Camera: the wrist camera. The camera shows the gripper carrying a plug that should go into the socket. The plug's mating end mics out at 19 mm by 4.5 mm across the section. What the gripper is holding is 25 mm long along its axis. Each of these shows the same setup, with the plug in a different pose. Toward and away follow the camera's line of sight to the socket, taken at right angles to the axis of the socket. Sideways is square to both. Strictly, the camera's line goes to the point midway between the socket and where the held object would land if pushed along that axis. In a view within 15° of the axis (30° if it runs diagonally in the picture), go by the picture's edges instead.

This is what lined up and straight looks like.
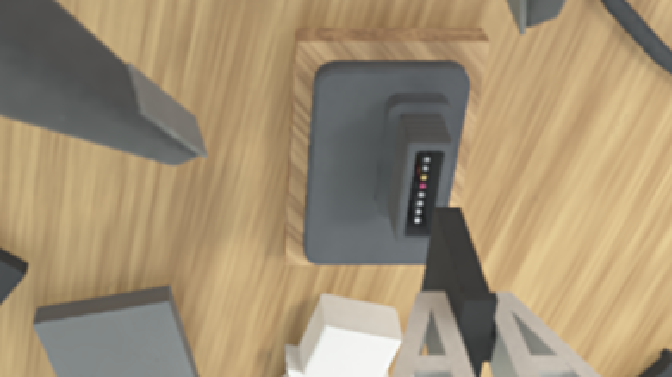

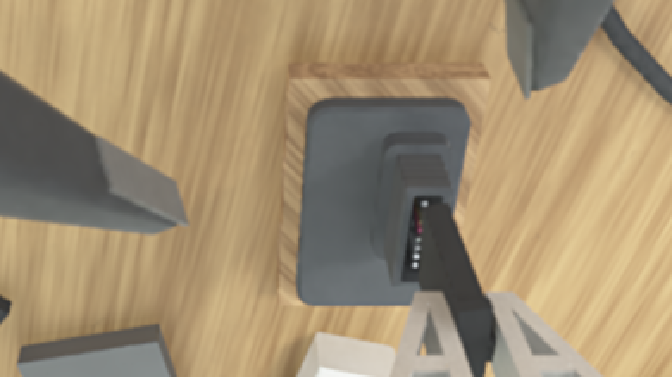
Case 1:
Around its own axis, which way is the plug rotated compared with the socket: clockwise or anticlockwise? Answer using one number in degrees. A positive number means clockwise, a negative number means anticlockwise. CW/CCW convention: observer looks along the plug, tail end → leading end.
-6
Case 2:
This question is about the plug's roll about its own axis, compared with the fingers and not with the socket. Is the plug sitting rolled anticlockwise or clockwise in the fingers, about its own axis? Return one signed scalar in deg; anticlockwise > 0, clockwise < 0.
6
